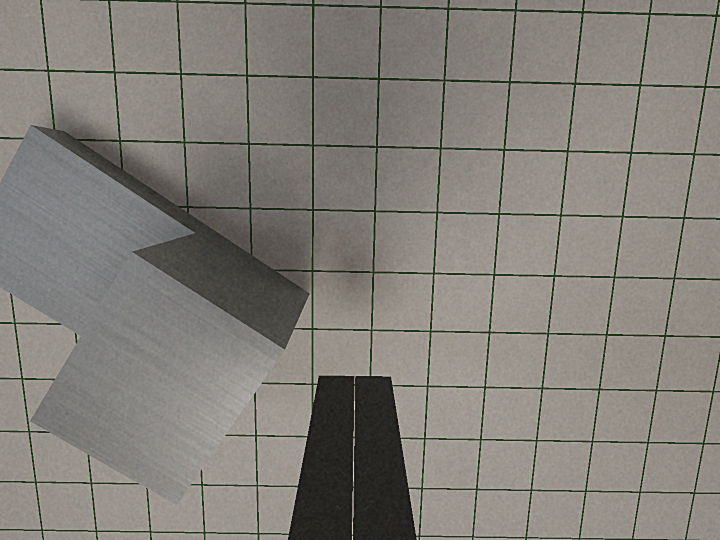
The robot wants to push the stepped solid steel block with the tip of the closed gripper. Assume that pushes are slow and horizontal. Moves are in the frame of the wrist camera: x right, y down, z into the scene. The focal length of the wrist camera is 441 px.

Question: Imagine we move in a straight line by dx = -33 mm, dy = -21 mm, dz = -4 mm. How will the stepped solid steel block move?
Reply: It slides, and turns counterclockwise by about 10° (seen from above).
